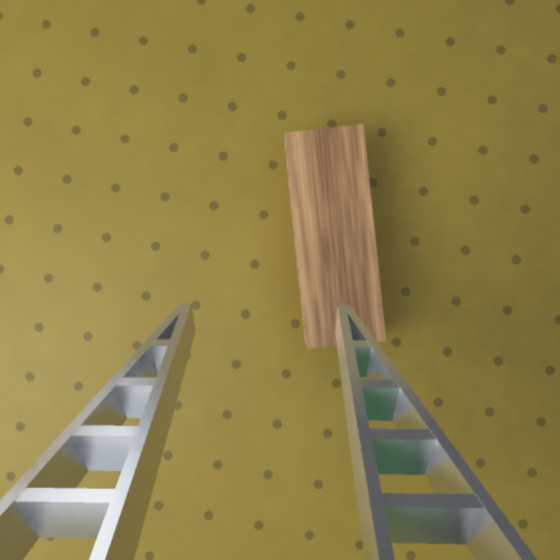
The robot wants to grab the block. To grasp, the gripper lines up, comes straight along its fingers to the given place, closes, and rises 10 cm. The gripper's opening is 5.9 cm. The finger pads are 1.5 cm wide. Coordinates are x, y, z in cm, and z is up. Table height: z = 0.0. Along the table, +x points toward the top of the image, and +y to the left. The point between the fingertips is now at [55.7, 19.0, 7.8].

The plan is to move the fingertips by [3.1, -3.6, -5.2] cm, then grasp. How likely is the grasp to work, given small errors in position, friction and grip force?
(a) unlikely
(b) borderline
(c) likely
c

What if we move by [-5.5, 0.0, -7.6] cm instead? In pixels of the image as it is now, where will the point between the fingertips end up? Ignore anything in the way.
[272, 401]

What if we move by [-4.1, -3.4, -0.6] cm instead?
[346, 415]

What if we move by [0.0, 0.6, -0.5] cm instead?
[250, 317]

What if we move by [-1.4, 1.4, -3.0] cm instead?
[238, 342]

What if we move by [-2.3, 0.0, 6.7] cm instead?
[249, 431]

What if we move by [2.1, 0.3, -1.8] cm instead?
[261, 269]

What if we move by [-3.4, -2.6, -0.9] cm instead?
[324, 395]
